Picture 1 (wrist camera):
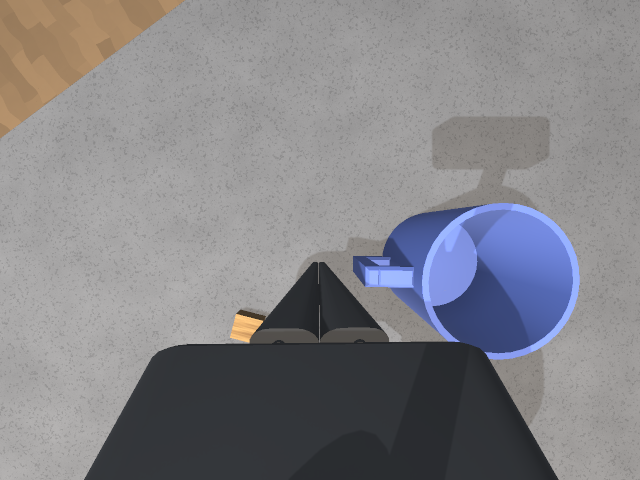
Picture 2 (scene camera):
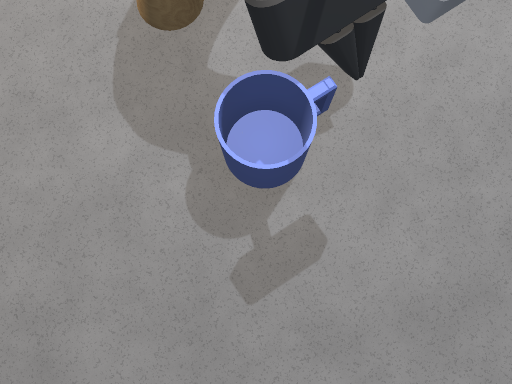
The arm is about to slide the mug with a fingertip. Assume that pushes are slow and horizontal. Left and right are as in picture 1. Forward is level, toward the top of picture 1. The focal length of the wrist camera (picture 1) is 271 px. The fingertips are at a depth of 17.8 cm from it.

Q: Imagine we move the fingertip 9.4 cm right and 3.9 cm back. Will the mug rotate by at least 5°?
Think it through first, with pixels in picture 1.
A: The push goes from (318, 271) to (460, 329).
In picture 1, it goes mostly right.
The center of mass is at (443, 267). Projected to the push's height, it's at (456, 271).
The push's line passes below the center of mass.
Pushing right, below the center of mass, turns it counterclockwise.
Answer: Yes

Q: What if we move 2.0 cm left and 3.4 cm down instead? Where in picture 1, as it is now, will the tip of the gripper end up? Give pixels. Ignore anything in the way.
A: (292, 264)
